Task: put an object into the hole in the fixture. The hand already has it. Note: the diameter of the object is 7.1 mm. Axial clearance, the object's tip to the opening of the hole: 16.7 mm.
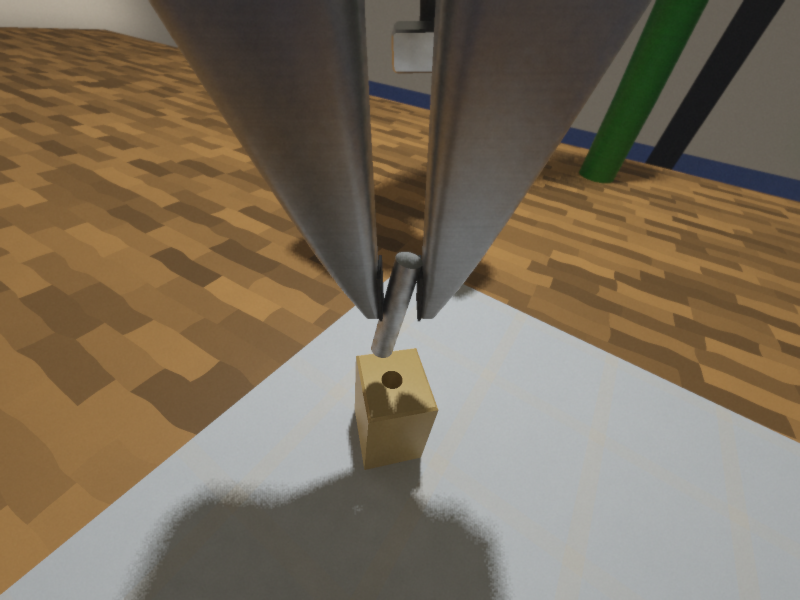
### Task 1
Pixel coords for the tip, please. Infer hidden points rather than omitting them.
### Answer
(381, 349)
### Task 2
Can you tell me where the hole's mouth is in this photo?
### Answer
(392, 379)
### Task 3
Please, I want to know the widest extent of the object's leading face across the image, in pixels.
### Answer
22 px
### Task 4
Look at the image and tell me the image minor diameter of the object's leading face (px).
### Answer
17 px
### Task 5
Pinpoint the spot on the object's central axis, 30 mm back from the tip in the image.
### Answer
(403, 277)
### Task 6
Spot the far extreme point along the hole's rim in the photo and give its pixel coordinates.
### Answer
(393, 370)
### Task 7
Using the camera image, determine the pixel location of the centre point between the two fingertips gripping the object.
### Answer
(400, 309)
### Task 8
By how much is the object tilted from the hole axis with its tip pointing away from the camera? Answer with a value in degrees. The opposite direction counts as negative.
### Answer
-1
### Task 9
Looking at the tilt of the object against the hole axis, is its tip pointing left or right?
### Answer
Left
